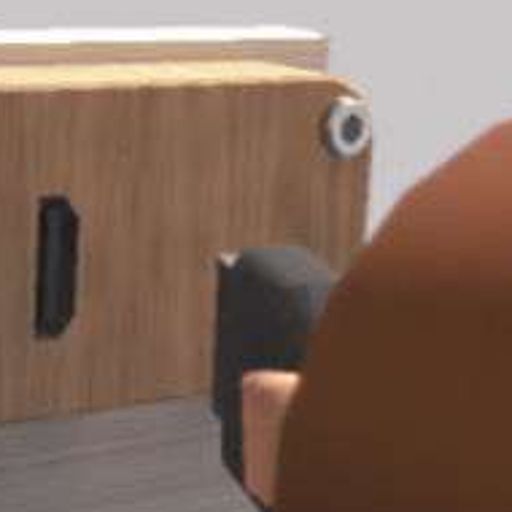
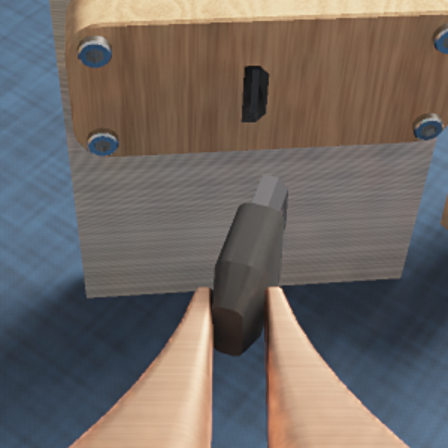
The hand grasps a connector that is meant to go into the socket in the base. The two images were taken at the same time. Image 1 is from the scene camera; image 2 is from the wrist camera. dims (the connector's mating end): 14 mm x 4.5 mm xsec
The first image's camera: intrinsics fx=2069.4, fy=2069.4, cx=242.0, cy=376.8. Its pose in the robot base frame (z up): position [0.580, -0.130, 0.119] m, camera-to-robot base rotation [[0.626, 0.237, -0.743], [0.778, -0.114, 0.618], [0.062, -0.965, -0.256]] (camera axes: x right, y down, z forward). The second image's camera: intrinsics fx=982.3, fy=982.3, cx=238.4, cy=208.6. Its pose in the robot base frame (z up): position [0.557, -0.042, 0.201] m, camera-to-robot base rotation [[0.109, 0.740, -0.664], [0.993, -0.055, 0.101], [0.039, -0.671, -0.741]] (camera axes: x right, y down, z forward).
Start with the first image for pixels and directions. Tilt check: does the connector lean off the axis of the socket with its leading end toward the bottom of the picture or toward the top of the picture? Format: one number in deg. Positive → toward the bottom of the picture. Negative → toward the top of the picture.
-9.7
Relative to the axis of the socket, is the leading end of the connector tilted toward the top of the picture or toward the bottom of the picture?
up
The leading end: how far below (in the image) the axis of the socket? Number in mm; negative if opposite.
0.0
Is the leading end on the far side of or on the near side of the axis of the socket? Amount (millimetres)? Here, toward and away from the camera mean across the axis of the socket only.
0.0 mm
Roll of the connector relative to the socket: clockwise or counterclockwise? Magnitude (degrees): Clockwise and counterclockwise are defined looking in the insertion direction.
1.8° counterclockwise
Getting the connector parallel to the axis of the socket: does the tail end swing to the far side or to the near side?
far side
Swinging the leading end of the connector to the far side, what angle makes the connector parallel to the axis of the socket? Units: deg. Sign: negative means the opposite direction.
-20.9
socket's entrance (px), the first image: (56, 268)
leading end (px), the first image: (238, 331)
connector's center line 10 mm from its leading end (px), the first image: (270, 364)
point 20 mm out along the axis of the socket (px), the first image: (180, 311)
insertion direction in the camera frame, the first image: [-0.63, -0.24, 0.74]
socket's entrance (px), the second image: (255, 94)
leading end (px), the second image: (274, 203)
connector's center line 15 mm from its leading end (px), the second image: (250, 269)
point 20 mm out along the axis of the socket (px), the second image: (268, 169)
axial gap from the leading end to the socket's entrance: 28.3 mm
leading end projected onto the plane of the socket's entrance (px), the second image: (255, 94)
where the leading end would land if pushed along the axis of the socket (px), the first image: (56, 267)
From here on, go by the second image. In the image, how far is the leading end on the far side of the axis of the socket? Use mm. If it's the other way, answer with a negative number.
0.0
